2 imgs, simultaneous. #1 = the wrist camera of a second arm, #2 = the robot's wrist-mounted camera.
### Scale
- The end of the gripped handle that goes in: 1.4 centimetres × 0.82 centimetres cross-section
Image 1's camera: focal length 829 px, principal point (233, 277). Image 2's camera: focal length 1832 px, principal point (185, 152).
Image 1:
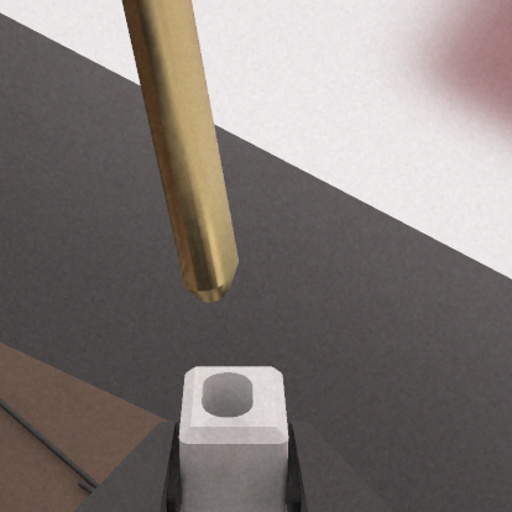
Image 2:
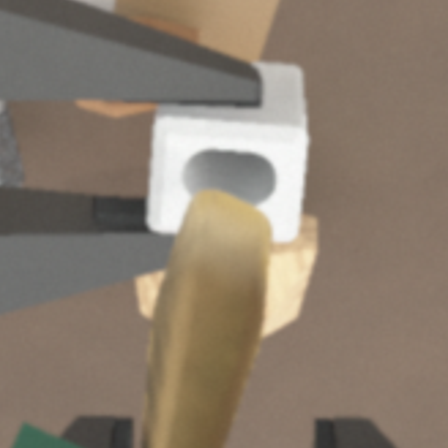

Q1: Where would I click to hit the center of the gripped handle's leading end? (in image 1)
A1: (215, 290)
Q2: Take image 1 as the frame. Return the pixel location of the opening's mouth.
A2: (227, 393)
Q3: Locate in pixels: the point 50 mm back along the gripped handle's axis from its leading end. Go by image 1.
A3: (161, 19)
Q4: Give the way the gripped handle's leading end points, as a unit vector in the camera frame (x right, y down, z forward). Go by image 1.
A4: [0.16, 0.87, 0.47]
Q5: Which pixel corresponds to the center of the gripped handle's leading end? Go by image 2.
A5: (229, 217)
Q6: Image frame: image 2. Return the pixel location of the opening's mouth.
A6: (229, 178)
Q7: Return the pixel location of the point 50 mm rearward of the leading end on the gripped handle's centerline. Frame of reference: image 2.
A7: (211, 303)
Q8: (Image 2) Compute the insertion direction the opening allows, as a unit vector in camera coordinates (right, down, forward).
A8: [0.03, -0.34, 0.94]
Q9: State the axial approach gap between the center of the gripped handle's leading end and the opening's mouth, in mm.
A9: 23.0 mm
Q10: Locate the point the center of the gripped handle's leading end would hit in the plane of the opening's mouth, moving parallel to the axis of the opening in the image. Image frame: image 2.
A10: (231, 165)
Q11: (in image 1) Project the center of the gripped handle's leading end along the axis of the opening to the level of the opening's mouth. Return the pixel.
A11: (216, 393)
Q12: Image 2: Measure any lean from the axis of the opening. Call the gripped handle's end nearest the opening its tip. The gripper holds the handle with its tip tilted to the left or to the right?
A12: The tip is tilted to the right.
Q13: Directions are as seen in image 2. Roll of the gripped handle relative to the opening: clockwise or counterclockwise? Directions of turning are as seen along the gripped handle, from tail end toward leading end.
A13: clockwise
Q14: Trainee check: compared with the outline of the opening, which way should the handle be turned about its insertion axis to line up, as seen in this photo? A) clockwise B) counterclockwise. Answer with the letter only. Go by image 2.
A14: B
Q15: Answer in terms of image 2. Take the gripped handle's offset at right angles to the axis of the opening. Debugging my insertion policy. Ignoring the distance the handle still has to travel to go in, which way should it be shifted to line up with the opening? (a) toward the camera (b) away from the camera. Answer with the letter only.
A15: b
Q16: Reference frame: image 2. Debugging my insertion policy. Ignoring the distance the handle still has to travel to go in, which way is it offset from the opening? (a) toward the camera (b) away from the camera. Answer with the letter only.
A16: a
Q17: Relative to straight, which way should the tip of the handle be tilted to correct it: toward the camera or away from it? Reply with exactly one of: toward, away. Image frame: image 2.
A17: toward
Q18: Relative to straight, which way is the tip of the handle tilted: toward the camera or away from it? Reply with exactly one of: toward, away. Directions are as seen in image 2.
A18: away
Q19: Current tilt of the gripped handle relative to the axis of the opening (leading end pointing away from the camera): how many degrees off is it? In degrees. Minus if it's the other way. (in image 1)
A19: 3
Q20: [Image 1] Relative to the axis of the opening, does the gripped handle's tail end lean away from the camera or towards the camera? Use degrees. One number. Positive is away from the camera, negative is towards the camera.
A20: -3
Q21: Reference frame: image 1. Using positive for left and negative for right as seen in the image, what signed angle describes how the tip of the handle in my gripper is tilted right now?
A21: -9°
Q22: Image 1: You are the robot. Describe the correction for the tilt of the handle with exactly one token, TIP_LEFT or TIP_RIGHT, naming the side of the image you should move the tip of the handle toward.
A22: TIP_LEFT
